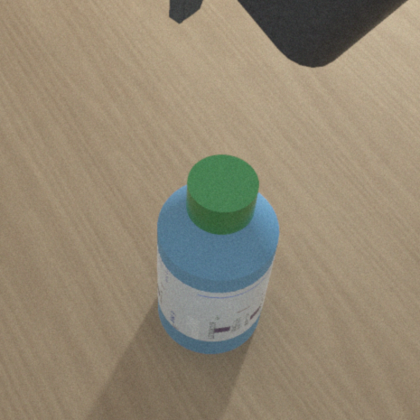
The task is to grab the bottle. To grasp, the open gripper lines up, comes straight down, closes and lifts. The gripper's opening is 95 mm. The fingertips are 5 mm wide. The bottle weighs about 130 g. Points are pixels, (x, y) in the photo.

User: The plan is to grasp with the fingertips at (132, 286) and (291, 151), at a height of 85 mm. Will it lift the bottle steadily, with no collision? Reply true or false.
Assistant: true
